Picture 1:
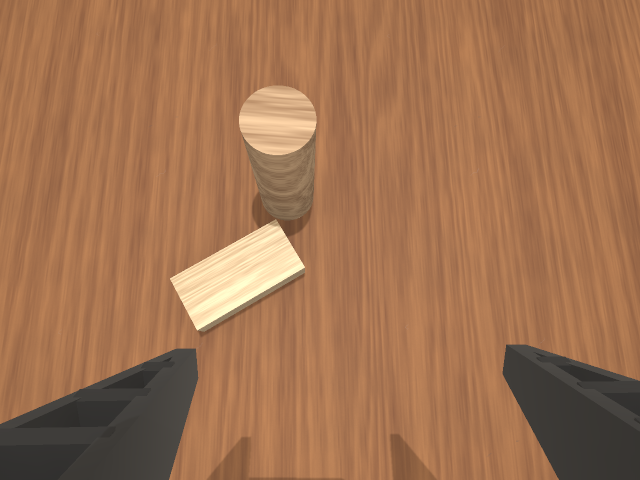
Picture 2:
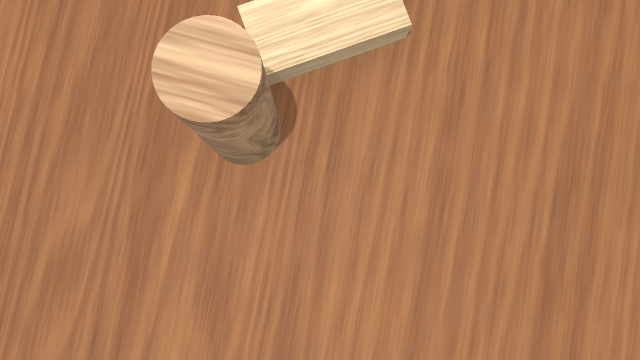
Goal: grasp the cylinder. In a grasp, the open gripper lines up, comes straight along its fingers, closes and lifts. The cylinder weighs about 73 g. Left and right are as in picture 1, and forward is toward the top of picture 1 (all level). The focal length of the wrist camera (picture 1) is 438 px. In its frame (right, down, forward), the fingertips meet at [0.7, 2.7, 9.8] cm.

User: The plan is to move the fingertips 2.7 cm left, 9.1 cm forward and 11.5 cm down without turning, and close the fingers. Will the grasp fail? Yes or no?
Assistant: Yes

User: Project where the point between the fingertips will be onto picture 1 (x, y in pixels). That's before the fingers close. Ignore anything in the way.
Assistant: [276, 176]

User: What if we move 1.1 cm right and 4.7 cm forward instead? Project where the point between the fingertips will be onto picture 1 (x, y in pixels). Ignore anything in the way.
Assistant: [391, 165]

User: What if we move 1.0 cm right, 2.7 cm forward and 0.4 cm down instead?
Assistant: [388, 249]
